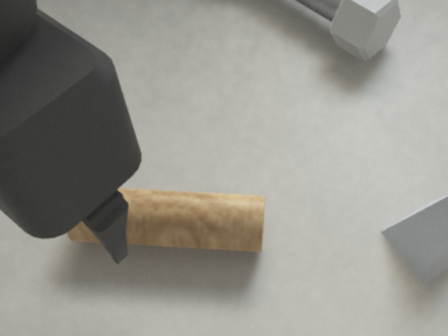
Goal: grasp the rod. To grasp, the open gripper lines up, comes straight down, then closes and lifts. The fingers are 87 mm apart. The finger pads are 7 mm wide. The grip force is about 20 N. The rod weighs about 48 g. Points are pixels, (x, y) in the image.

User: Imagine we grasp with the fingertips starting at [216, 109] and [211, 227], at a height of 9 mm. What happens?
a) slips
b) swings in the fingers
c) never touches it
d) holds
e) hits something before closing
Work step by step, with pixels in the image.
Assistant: Way in: a finger hits the rod at [214, 207].
Answer: e
